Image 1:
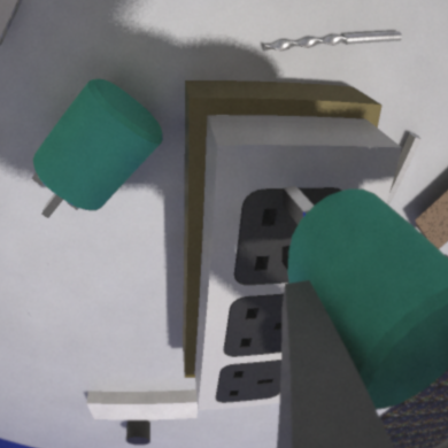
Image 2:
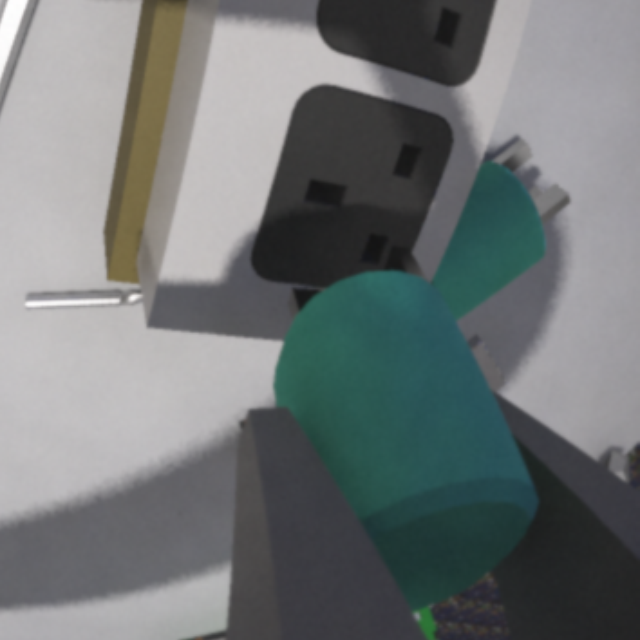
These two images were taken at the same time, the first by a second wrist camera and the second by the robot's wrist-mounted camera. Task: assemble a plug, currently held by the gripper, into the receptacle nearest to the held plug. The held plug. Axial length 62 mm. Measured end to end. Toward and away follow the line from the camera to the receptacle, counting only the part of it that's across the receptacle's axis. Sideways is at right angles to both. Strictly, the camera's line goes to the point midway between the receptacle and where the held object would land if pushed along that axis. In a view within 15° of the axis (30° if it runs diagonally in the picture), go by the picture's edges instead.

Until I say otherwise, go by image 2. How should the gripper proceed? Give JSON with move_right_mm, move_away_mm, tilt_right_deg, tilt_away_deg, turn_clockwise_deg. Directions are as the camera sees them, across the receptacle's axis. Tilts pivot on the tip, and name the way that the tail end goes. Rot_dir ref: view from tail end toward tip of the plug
{"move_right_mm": 15.4, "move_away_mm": -8.9, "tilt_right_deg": 7, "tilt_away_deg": 1, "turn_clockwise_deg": 7}
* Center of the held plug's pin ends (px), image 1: [313, 219]
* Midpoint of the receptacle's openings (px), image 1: [289, 240]
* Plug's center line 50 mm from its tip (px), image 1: [397, 324]
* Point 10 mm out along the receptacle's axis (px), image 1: [296, 257]
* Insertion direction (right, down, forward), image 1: [-0.02, -0.52, 0.85]
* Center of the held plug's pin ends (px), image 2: [340, 297]
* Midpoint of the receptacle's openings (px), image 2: [355, 199]
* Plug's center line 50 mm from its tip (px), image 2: [405, 501]
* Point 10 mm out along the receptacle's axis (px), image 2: [374, 221]
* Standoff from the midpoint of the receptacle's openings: 11.8 mm
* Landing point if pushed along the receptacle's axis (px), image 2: [321, 268]
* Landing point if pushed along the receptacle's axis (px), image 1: [303, 200]
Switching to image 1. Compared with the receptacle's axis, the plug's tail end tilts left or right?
Right
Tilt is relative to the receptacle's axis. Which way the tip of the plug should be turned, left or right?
It should be turned to the right.
